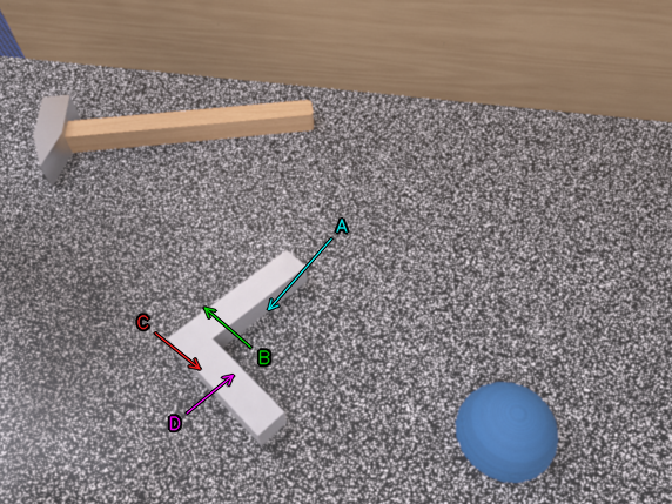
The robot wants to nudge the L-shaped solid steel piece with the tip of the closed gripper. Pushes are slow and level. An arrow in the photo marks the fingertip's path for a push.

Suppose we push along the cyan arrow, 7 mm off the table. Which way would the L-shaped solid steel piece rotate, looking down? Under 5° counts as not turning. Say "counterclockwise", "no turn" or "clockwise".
no turn
